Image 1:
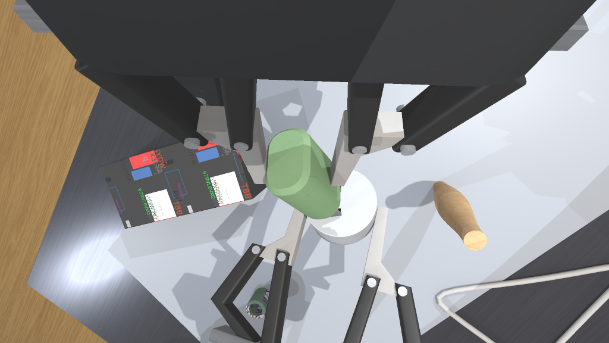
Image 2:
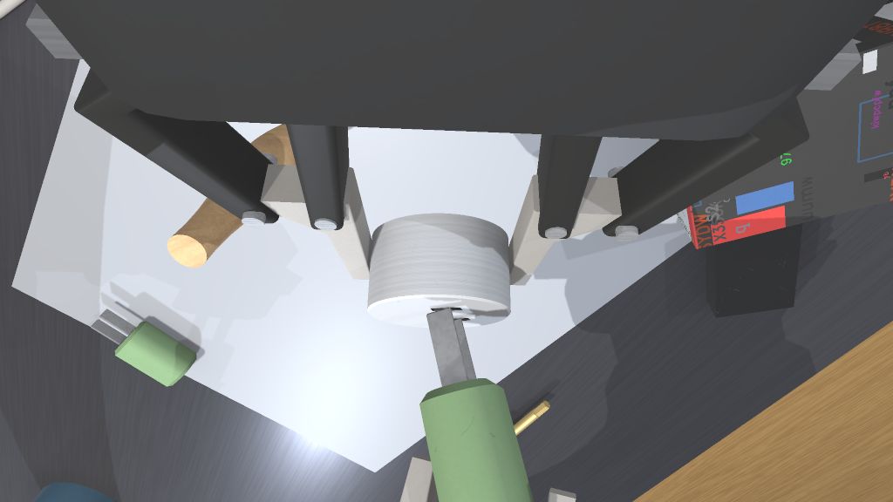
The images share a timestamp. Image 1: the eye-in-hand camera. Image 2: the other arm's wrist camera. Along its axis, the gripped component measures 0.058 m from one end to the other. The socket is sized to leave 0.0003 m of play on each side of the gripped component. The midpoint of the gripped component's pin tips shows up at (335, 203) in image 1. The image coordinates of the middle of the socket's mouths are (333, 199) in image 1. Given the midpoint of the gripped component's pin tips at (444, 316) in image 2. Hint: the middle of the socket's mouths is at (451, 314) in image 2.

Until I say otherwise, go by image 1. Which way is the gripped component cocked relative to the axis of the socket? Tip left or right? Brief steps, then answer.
Tip at (335, 203)
50 mm back along its center line: (293, 166)
If it were straight, that would be at (324, 162)
The difference has a component of 30.1 px left
At about 2.57 px/mm, that's 30.1 / 2.57 = 11.7 mm
Its back end leans asin(11.7 / 50) = 14° that way, so its tip points right
=> Right
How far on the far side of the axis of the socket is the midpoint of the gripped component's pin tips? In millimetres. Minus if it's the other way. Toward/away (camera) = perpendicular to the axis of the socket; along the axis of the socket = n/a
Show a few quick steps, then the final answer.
Image 1: tip at (335, 203), socket at (333, 199)
Image 2: tip at (444, 316), socket at (451, 314)
Let g be the gap along the axis, d the offset away from image 1's camera, and s the offset to the right in image 1
s ≈ 0.6 mm
In image 1 it looks -2.1 mm out along the axis: 0.33 g + 0.94 d - 0.01 s = -2.1
In image 2 it looks 0.4 mm out along the axis: 0.98 g + 0.19 d + 0.1 s = 0.4
Solving: g = 0.8 mm, d = -2.5 mm
=> -2.5
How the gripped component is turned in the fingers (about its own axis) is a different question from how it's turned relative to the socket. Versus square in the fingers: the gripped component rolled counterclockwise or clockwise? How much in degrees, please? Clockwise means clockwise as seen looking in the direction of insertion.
0°
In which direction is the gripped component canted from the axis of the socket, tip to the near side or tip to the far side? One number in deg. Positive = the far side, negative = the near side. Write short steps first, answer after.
Tip at (335, 203)
50 mm back along its center line: (293, 166)
If it were straight, that would be at (324, 162)
The difference has a component of 7.1 px to the far side
At about 2.31 px/mm, that's 7.1 / 2.31 = 3.1 mm
Its back end leans asin(3.1 / 50) = 4° that way, so its tip points to the near side
=> -4
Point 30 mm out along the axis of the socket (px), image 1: (326, 178)
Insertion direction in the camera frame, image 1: [0.17, 0.39, 0.90]
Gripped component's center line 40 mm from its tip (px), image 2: (483, 479)
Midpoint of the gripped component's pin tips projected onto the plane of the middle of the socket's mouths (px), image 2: (444, 313)
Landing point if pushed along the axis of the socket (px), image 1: (335, 203)
